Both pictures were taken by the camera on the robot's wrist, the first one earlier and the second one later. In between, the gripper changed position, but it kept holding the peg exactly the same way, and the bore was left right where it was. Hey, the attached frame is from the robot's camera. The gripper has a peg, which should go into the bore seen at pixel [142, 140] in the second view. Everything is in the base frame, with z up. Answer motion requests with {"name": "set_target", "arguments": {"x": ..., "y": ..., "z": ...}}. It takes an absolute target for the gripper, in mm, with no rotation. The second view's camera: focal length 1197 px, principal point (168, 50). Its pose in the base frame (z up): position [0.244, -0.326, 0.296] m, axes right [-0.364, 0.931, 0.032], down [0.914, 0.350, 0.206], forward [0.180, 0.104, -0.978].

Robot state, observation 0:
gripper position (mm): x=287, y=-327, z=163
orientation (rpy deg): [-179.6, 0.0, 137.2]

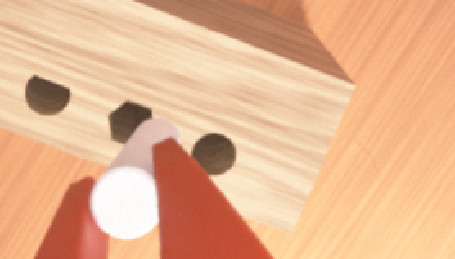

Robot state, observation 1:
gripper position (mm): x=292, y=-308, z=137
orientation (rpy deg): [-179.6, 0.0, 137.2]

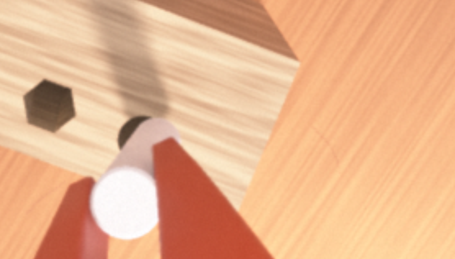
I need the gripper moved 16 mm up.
{"name": "set_target", "arguments": {"x": 292, "y": -308, "z": 153}}
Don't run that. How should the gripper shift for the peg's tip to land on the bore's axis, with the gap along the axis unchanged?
{"name": "set_target", "arguments": {"x": 294, "y": -310, "z": 137}}
